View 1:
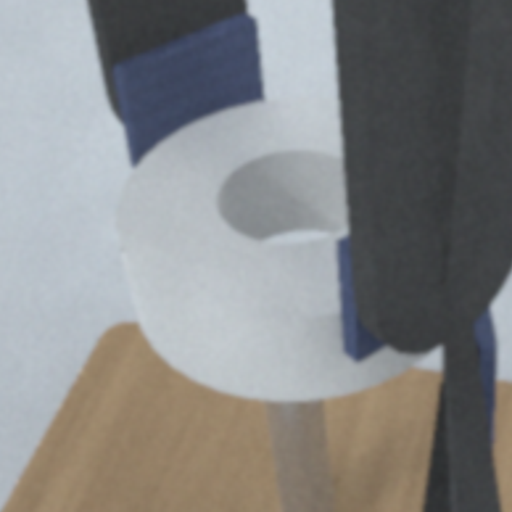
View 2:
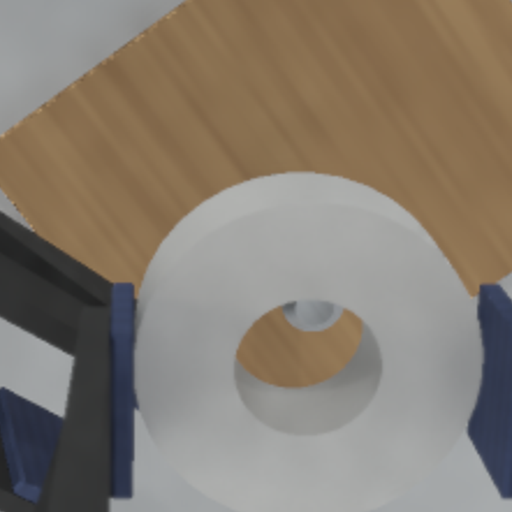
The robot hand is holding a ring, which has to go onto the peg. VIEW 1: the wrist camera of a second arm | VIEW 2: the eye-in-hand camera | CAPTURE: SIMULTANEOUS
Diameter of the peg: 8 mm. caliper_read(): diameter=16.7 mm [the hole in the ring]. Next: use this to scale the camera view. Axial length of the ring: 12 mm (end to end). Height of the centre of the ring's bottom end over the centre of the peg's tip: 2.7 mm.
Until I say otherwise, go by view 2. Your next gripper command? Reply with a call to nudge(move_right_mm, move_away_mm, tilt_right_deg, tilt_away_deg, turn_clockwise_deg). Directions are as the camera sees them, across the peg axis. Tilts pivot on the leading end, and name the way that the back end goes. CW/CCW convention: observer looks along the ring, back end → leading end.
nudge(3.0, -0.3, 0, 0, 0)
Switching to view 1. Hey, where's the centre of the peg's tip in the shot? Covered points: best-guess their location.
(279, 286)
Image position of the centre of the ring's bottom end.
(300, 276)
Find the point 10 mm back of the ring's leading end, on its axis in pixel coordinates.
(293, 209)
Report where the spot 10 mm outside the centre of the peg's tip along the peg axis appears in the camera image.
(272, 221)
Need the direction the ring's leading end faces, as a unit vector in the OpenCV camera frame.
[0.02, 0.80, 0.61]
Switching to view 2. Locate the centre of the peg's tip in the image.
(314, 307)
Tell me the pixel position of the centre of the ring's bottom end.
(294, 325)
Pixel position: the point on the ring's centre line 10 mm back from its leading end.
(305, 360)
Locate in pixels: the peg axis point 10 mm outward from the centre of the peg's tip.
(326, 340)
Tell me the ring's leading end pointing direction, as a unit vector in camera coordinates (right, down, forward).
[0.01, -0.26, 0.97]
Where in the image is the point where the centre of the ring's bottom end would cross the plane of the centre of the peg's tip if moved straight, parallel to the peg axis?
(292, 317)
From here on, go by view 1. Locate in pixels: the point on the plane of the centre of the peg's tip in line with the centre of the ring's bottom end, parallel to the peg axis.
(302, 293)
